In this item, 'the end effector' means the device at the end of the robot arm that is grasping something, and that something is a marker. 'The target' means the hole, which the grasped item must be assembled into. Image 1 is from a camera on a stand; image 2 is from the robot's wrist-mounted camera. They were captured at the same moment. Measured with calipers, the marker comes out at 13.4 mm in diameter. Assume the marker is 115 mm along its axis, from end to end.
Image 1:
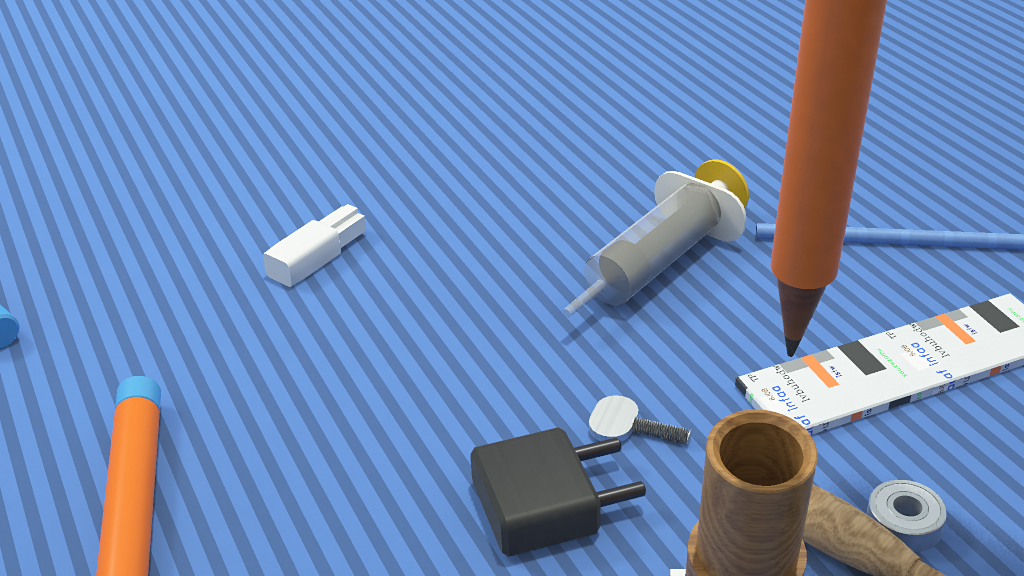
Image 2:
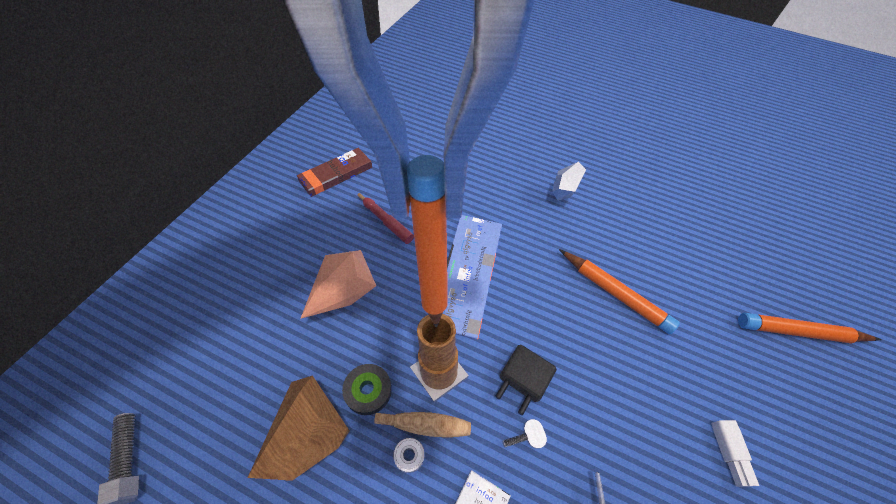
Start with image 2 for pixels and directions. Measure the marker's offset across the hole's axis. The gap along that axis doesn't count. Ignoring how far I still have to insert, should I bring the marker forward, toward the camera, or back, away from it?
I should bring it back.
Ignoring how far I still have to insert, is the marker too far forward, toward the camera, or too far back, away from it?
It's too far forward.
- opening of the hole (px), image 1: (761, 448)
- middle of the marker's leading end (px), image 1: (790, 354)
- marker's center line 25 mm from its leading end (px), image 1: (804, 267)
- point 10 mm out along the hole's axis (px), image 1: (766, 418)
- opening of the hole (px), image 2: (436, 329)
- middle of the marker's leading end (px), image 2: (436, 326)
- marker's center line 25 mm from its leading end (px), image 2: (434, 303)
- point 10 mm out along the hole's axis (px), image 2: (435, 321)
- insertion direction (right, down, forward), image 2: [0.01, 0.61, 0.79]
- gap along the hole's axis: 22 mm
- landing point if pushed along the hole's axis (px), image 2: (437, 343)
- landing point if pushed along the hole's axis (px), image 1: (779, 422)
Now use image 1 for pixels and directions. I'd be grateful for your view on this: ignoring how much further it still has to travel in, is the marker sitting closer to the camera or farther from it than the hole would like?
farther
